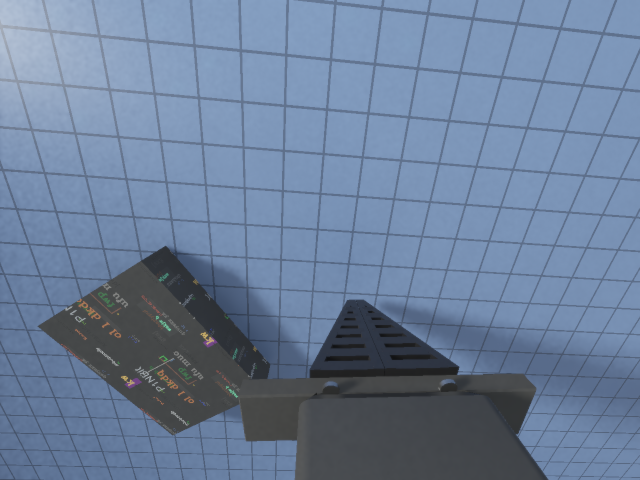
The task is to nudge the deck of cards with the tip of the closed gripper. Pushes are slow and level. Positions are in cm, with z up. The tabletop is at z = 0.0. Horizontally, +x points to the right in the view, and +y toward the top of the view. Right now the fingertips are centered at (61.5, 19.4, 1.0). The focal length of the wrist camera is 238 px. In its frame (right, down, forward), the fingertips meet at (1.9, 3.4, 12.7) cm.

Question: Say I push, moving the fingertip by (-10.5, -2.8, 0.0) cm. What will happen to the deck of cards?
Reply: It slides along with almost no turn.
